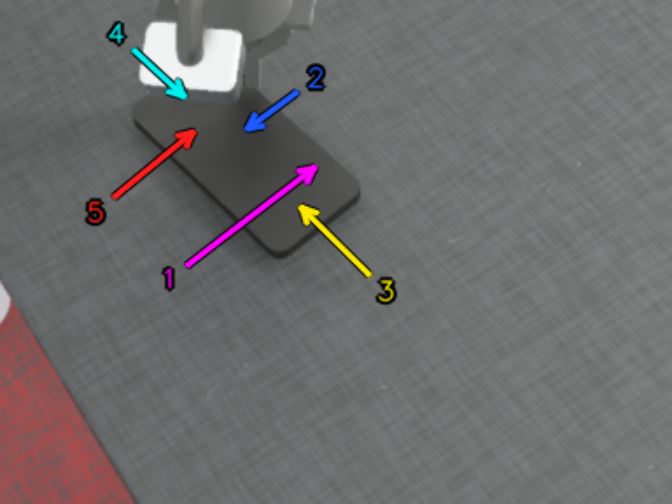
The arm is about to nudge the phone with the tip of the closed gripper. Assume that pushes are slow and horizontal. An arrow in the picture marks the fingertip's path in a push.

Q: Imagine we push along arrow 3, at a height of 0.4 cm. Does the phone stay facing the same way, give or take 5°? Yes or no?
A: Yes
